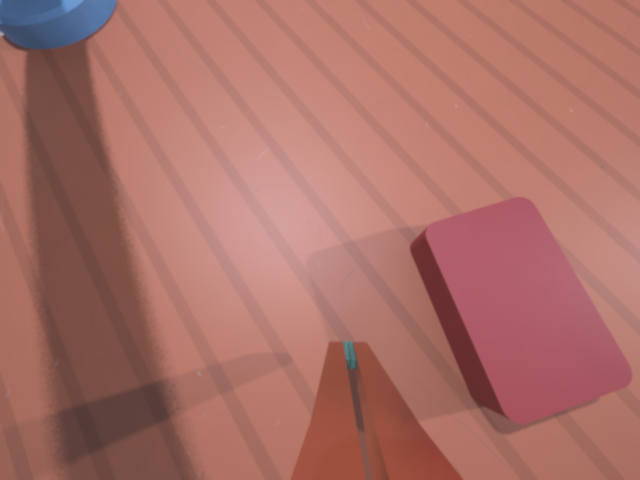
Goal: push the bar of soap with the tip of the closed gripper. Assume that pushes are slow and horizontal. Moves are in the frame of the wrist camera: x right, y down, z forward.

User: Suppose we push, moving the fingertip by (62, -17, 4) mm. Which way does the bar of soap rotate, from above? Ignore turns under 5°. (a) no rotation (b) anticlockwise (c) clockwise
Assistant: a

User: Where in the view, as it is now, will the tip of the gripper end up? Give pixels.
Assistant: (478, 305)
